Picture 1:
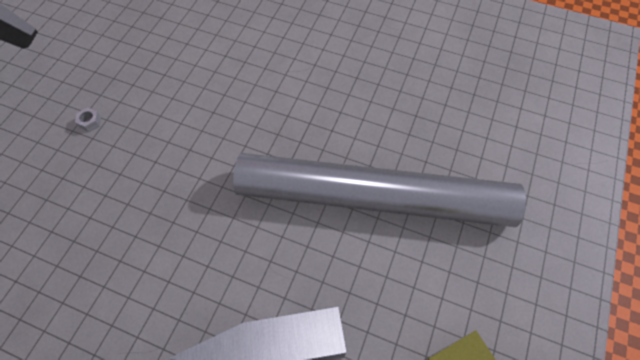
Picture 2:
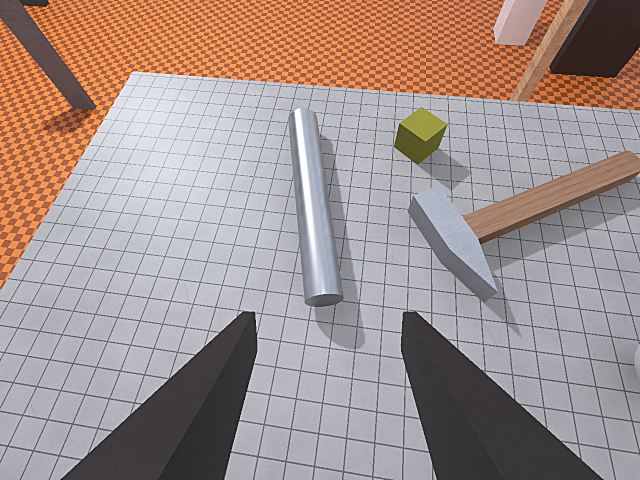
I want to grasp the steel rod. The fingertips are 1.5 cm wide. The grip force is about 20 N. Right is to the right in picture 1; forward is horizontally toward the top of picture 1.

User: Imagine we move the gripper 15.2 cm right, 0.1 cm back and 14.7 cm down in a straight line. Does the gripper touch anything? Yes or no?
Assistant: Yes
